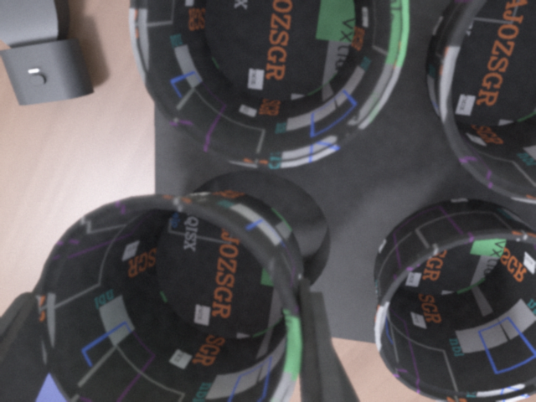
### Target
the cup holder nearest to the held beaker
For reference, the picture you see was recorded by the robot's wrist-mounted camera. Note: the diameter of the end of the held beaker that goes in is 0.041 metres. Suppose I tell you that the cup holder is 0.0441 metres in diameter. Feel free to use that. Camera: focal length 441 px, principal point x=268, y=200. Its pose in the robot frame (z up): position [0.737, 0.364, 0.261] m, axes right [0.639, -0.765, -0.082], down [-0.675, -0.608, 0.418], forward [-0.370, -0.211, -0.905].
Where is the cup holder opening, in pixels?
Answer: x=252, y=243
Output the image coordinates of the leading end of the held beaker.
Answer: x=226, y=267
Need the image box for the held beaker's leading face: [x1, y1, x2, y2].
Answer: [154, 190, 303, 339]
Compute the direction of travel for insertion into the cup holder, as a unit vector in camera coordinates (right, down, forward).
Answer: [0.08, -0.42, 0.90]
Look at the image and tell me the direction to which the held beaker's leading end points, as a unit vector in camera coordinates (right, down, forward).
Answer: [0.20, -0.16, 0.97]
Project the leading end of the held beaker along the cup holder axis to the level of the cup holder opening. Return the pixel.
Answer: x=232, y=246
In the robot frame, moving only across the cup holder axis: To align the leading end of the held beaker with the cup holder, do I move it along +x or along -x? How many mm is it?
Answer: 5 mm +x
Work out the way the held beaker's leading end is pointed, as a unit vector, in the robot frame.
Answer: [-0.12, -0.26, -0.96]
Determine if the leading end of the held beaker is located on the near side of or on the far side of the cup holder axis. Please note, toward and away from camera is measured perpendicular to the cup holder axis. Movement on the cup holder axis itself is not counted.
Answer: far side
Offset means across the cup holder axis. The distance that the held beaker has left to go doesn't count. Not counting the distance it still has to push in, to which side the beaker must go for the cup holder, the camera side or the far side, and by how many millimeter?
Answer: To the camera side, 3 mm.
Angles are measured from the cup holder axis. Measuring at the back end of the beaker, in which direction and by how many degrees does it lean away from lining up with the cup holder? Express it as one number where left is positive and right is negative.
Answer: +10°
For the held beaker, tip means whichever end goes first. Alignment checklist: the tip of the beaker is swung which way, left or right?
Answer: right
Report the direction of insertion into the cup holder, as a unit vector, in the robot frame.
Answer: [0.00, 0.00, -1.00]
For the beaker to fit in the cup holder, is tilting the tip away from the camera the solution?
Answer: No
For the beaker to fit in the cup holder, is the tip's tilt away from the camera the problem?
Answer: Yes
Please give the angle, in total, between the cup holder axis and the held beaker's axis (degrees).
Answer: 17
